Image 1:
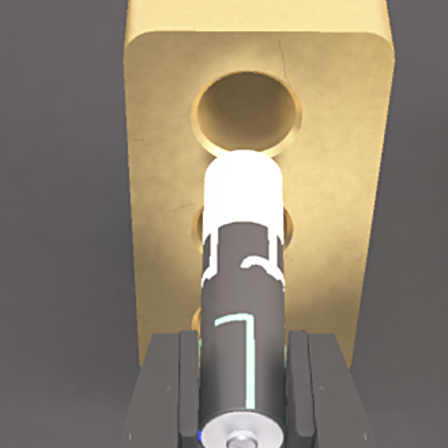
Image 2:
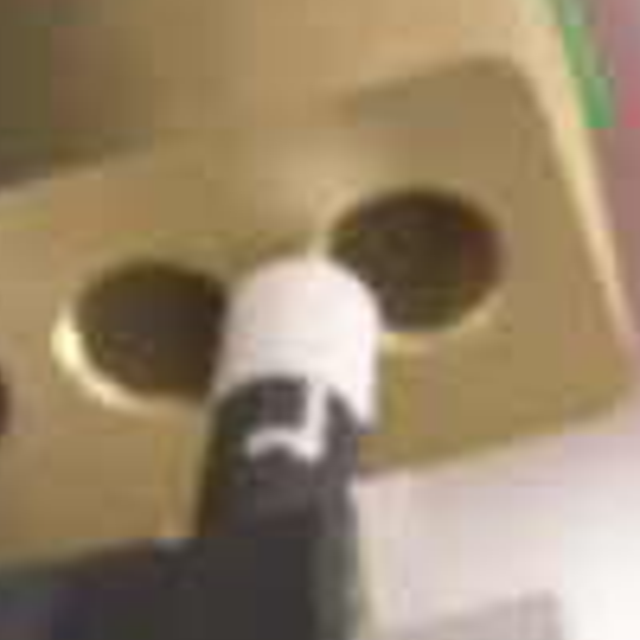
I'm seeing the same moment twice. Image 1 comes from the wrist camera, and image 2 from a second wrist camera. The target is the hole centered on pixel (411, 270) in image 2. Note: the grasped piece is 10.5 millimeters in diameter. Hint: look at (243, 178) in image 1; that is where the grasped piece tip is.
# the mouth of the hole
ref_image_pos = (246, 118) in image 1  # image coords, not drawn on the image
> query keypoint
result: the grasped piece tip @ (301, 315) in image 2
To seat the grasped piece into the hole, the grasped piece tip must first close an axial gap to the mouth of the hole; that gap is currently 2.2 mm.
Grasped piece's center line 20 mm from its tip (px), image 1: (242, 285)
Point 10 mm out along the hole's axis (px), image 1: (247, 165)
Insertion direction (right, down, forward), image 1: [0.01, -0.76, 0.65]
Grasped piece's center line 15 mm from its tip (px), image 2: (285, 444)
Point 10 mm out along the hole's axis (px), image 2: (415, 351)
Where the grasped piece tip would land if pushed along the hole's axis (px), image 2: (302, 298)
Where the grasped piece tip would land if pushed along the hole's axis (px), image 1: (243, 168)
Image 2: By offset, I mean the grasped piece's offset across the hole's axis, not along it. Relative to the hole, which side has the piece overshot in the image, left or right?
Left
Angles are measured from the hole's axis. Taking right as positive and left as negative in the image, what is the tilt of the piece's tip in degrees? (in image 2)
3°
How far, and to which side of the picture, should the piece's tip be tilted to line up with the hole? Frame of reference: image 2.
3° to the left
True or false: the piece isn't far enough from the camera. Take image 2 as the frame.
False
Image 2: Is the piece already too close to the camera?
No
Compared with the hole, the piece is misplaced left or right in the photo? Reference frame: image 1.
Left
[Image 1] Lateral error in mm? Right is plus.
-1 mm
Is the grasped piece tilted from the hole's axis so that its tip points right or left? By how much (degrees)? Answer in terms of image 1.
1° right
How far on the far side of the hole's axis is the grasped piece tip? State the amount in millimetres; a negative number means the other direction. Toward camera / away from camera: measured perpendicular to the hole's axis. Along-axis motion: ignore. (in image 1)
8
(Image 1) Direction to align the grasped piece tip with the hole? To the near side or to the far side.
Near side
